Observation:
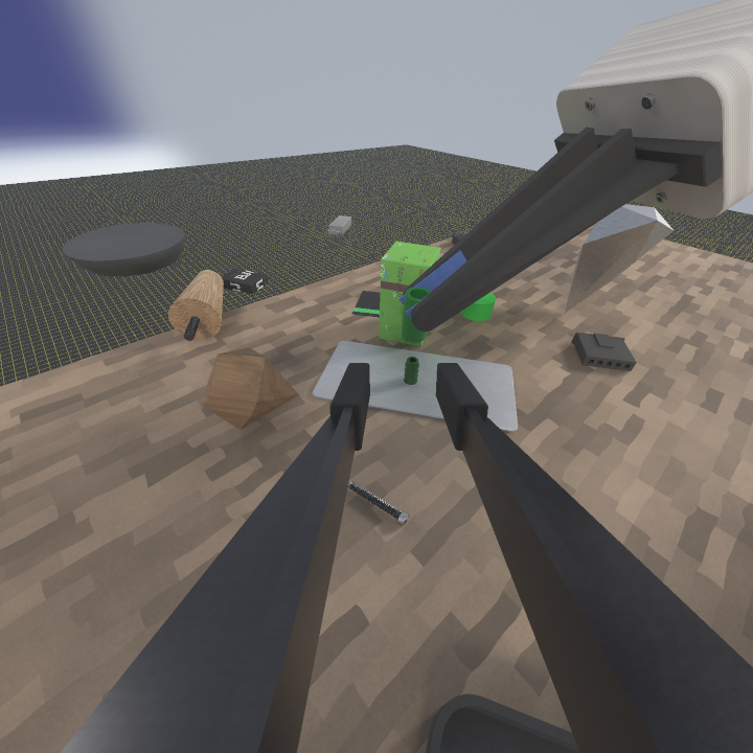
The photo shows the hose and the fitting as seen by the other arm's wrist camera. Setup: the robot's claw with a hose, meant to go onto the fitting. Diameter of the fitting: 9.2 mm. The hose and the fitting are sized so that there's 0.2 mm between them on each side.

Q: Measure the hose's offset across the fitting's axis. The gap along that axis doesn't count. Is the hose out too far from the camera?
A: No
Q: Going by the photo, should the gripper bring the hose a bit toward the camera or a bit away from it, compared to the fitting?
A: A bit away from the camera, 2 mm.
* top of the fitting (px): (412, 360)
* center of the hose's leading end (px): (413, 334)
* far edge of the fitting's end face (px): (413, 356)
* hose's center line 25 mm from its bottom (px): (419, 295)
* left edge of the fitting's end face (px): (406, 359)
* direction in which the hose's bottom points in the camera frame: [-0.07, 0.70, 0.72]
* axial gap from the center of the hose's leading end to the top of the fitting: 20 mm
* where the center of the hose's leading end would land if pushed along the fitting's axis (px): (410, 362)
